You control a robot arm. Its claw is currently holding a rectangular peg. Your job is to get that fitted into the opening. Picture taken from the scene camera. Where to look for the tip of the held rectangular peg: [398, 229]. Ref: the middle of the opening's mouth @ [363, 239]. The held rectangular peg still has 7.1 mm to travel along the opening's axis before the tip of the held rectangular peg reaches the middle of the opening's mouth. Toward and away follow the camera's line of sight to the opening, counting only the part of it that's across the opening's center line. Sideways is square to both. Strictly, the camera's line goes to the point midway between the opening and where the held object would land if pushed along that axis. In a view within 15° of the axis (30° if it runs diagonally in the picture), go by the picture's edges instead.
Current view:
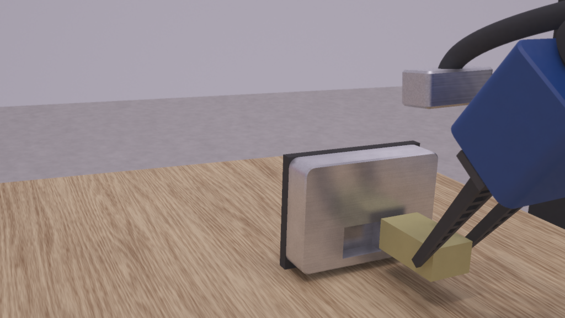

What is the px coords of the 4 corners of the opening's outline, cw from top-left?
[344, 227], [383, 220], [381, 251], [342, 258]
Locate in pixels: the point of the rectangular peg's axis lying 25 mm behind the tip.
[419, 242]
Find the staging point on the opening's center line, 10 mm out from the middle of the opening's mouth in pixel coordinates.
[370, 244]
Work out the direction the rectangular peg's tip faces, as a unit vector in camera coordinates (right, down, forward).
[-0.45, -0.25, 0.86]
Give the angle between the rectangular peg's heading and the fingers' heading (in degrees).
53
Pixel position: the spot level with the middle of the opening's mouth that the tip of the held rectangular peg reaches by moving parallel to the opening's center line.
[392, 226]
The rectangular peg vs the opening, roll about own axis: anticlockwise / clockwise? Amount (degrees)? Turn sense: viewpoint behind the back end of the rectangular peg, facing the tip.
0°
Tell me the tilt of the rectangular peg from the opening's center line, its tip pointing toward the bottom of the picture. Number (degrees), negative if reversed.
0
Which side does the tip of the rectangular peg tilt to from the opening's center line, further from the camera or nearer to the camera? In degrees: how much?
0°
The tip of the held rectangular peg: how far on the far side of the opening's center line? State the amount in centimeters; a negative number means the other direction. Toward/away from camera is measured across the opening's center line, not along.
1.78
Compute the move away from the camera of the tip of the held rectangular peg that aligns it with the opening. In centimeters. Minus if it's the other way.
-1.78
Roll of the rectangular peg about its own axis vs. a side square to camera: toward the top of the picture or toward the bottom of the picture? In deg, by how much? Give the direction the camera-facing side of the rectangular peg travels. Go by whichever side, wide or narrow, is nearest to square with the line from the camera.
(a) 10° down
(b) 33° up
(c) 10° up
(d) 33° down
d
